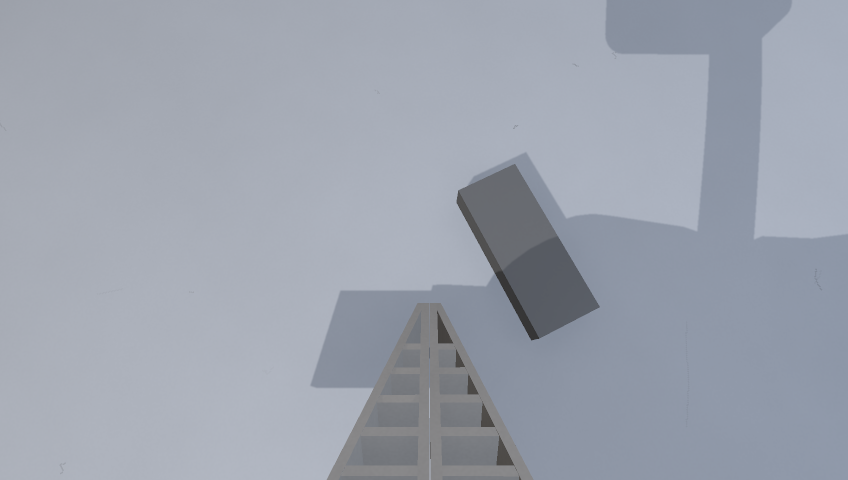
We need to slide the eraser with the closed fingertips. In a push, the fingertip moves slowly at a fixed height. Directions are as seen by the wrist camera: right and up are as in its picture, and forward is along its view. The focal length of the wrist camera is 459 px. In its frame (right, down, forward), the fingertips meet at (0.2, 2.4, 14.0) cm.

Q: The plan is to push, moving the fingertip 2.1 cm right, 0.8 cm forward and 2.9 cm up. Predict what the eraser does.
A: It slides, and turns clockwise by about 15° (seen from above).
